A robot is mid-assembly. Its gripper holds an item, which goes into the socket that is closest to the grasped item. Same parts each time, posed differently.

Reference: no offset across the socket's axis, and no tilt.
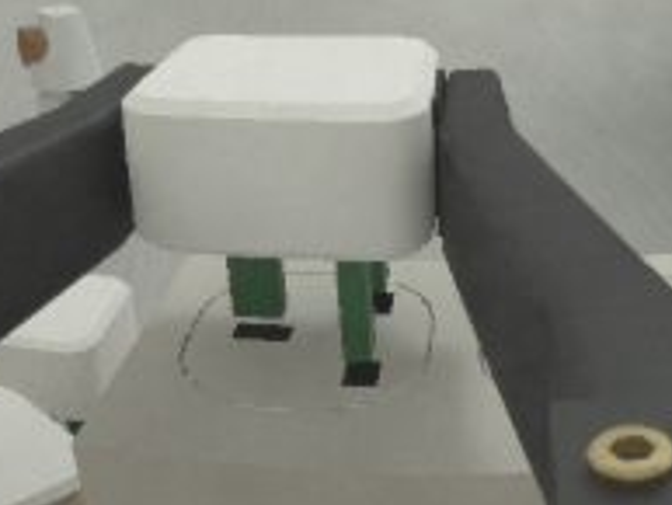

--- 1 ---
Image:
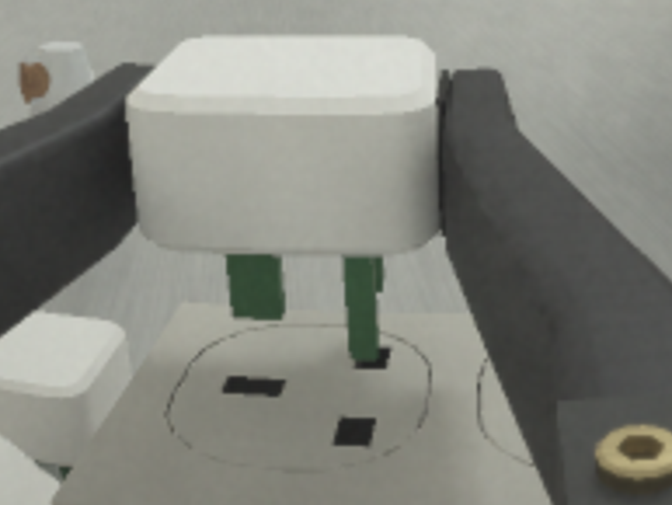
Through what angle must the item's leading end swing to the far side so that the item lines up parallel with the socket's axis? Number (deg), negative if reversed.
-1

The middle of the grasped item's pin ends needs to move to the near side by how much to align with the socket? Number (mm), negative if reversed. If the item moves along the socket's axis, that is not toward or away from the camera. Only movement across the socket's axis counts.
7.5

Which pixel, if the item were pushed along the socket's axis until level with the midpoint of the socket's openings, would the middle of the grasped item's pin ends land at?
(311, 365)

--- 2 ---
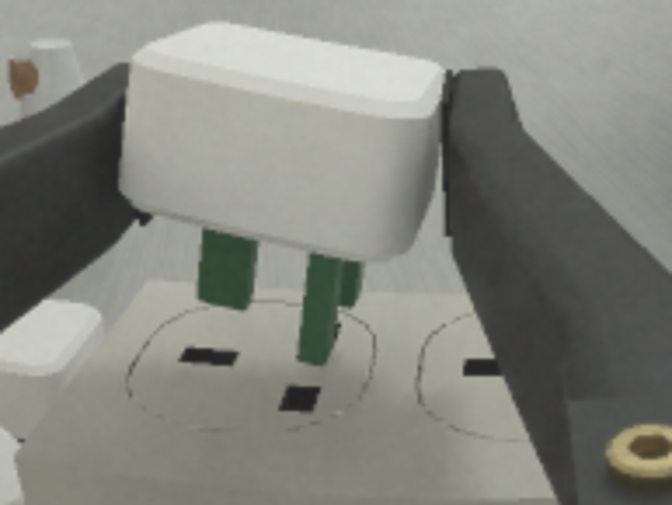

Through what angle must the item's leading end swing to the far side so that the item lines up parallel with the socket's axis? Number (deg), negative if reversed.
1

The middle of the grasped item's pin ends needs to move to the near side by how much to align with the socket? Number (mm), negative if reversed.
-4.5

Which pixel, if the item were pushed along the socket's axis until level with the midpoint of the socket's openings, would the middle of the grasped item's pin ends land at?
(276, 372)

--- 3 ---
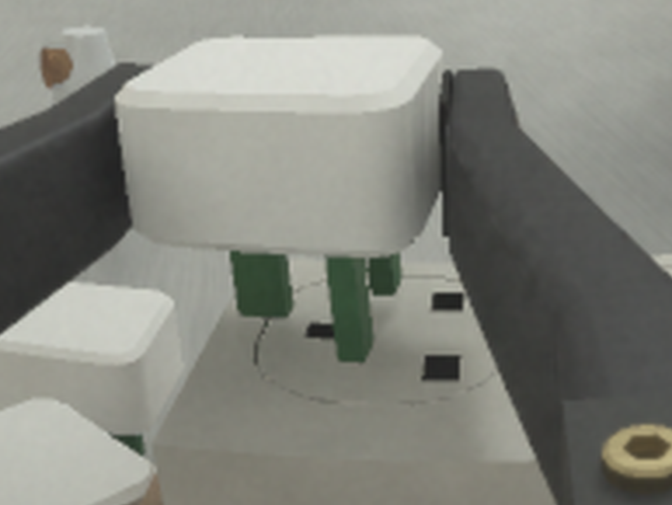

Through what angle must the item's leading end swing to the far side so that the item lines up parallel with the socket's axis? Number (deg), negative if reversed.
0

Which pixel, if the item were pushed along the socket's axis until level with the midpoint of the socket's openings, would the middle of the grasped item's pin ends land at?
(314, 334)

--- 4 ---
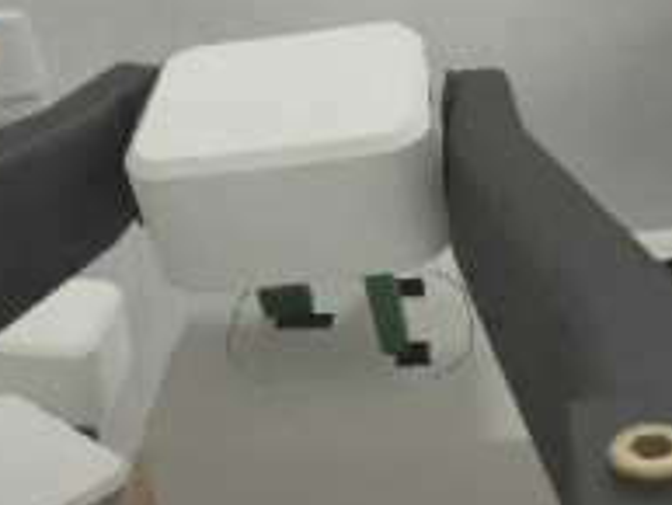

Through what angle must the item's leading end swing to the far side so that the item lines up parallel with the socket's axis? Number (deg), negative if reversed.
-11

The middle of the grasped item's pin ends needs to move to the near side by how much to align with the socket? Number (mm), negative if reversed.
1.4

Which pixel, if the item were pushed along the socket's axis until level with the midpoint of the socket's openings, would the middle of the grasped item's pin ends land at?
(336, 317)

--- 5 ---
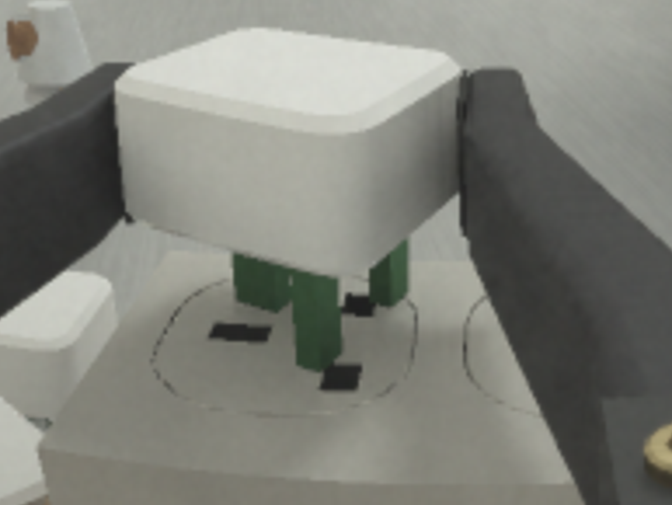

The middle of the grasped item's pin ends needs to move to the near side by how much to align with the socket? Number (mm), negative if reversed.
5.7

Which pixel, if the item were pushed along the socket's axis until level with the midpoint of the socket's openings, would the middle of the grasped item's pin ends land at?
(303, 317)

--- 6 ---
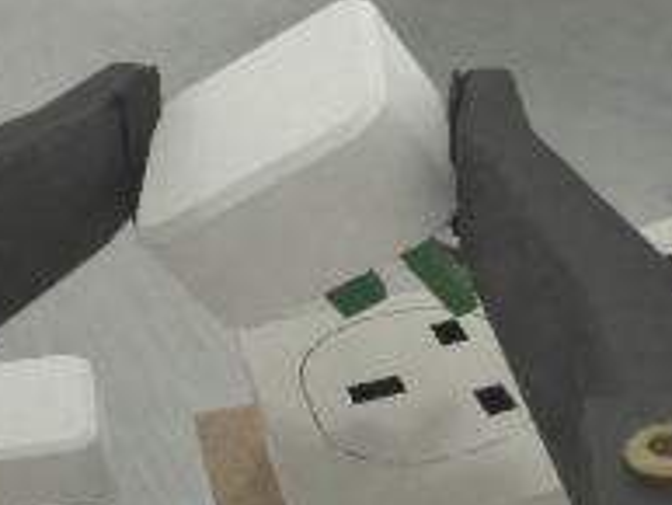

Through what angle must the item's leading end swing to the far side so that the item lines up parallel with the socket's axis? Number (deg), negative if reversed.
-10

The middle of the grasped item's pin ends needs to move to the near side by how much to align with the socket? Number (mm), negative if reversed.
-0.1

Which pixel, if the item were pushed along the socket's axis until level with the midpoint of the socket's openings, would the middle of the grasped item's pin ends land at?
(419, 379)

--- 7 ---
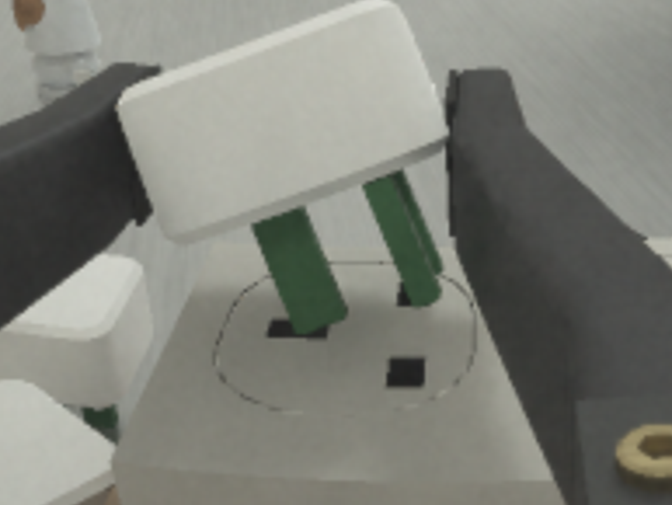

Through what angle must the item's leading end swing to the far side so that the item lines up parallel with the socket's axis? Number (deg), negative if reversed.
23

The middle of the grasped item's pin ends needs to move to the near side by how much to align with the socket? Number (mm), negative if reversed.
-3.3

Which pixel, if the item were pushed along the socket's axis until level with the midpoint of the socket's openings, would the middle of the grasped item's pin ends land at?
(373, 340)
